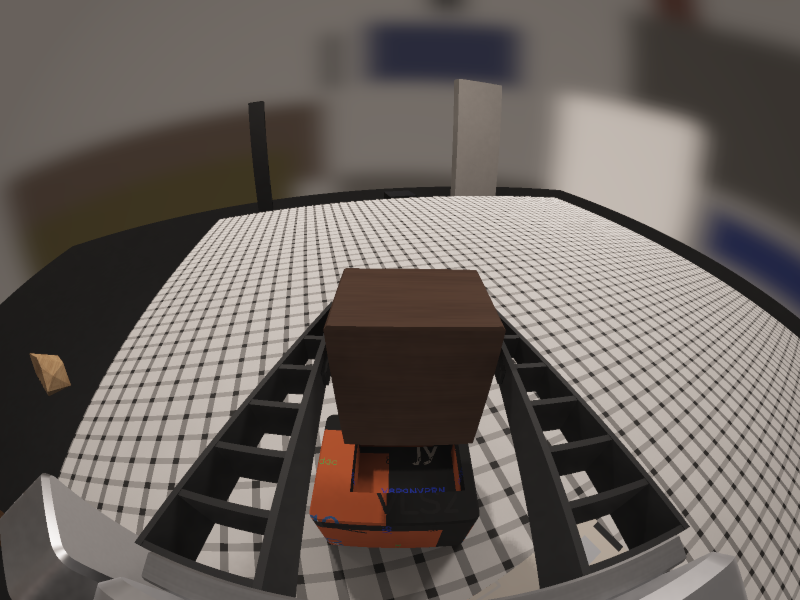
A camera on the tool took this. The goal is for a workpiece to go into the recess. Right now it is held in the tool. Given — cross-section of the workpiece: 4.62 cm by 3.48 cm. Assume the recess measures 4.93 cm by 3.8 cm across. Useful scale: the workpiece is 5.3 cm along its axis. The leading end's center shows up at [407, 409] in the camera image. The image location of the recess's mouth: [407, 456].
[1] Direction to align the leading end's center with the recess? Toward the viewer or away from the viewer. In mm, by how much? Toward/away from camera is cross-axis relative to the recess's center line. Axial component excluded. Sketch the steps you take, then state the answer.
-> Leading end at [407, 409], recess at [407, 456]
Gap along the axis ≈ 31.6 mm
Pushed straight in, it lands at [406, 451]
Its miss has a component of 5.4 px away from the viewer
Scale that way ≈ 1.78 px/mm
Offset = 5.4 / 1.78 = 3.0 mm
Final answer: toward, 3.0 mm
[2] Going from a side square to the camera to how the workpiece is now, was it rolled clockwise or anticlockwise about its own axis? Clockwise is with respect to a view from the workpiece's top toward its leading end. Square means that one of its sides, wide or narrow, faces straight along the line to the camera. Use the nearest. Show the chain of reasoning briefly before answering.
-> Across its leading end, its midline runs from [351, 408] to [463, 408]
Square to the camera, that would run from [351, 406] to [464, 411]
So it's rolled about 4° anticlockwise
Final answer: anticlockwise
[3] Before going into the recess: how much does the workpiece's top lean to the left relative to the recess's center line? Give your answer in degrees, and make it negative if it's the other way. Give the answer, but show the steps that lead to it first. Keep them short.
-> Leading end at [407, 409]
50 mm back along its center line: [413, 301]
If it were straight, that would be at [411, 300]
The difference has a component of 1.9 px to the right
At about 3.38 px/mm, that's 1.9 / 3.38 = 0.6 mm
Its top leans asin(0.6 / 50) = 1° that way, so its leading end points to the left
Final answer: -1
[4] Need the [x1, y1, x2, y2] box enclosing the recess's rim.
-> [349, 423, 465, 491]
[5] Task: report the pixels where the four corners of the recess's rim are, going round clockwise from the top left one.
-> [357, 424], [455, 423], [465, 490], [349, 491]
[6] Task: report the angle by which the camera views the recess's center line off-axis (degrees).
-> 31 degrees
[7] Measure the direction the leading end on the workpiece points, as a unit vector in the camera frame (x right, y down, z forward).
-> [-0.01, 0.86, 0.51]
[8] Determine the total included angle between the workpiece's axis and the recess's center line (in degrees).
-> 1 degree
